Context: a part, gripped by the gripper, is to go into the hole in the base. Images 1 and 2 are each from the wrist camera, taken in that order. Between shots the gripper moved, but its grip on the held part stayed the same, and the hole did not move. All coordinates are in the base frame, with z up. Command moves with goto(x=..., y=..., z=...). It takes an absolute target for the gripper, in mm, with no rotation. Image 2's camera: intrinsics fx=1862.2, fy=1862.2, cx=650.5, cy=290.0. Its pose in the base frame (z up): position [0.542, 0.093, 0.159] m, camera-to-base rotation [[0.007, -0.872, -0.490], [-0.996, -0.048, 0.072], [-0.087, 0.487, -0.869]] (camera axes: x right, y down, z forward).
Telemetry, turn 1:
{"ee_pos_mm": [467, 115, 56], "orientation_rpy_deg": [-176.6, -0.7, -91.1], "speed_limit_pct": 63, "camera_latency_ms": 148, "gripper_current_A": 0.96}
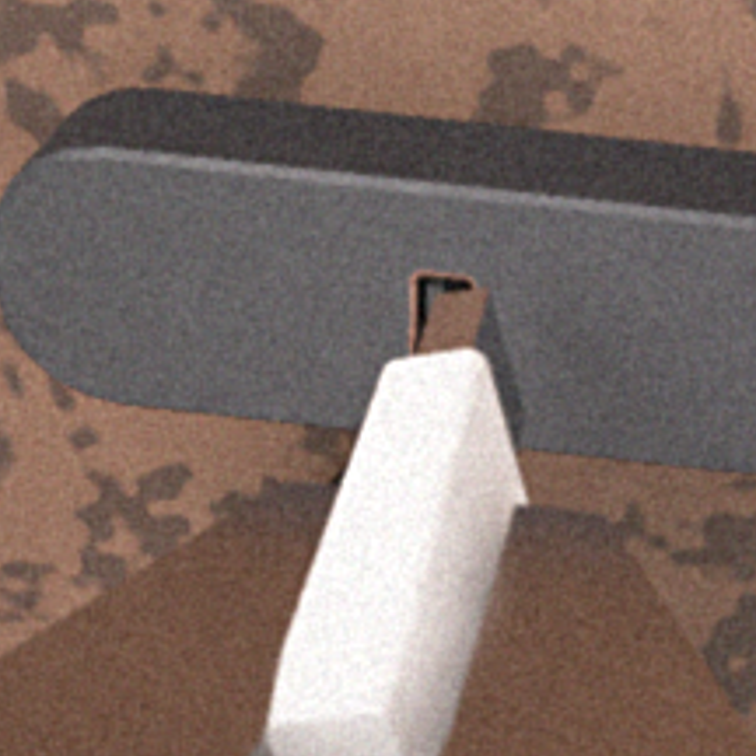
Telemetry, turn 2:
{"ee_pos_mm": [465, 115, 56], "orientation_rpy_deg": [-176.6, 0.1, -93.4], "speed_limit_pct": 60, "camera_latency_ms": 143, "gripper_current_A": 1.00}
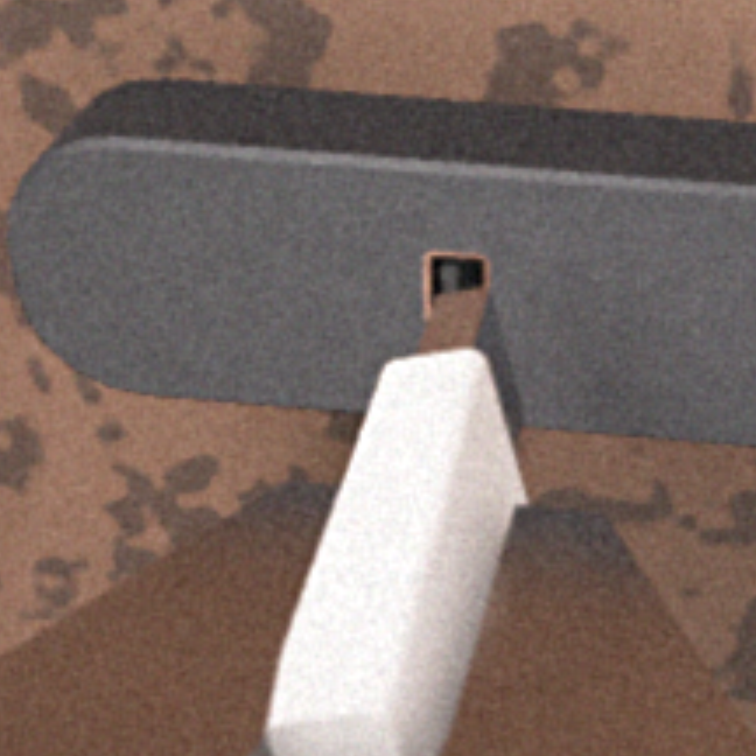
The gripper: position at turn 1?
[467, 115, 56]

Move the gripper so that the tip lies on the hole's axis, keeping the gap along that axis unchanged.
goto(x=456, y=121, z=56)
